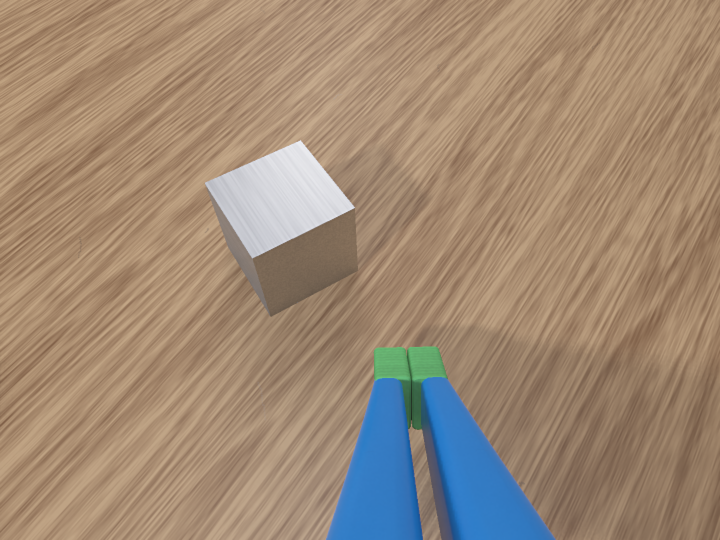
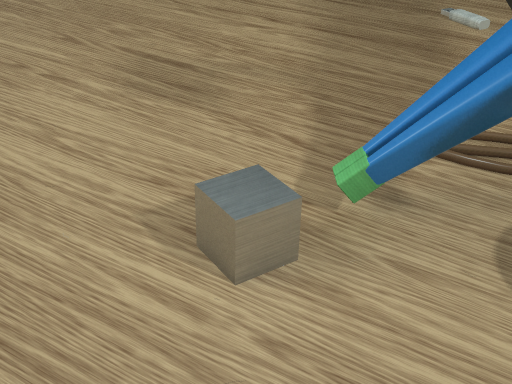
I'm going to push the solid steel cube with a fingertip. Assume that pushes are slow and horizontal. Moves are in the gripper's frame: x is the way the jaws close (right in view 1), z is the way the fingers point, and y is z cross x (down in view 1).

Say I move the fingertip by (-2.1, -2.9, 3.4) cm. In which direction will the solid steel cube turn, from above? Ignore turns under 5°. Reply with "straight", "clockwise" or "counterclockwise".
counterclockwise
